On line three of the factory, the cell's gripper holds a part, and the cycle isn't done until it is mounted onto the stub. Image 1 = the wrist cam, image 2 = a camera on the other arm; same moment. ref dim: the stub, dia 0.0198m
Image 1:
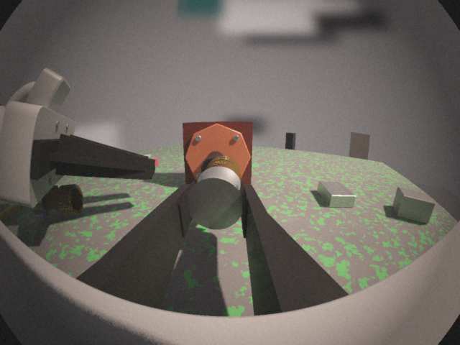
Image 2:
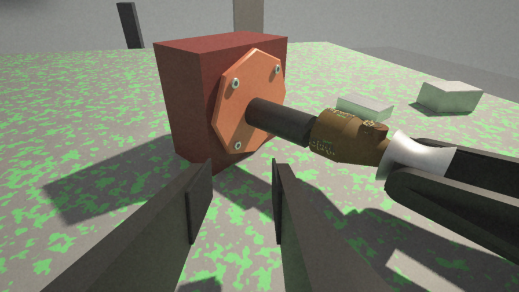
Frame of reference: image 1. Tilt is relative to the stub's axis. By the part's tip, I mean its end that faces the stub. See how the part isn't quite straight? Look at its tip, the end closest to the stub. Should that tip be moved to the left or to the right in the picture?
Left
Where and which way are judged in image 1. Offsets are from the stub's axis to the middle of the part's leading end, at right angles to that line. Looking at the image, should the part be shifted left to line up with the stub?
Yes
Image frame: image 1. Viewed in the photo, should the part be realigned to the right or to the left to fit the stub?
Left
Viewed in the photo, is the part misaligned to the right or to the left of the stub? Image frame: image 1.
Right
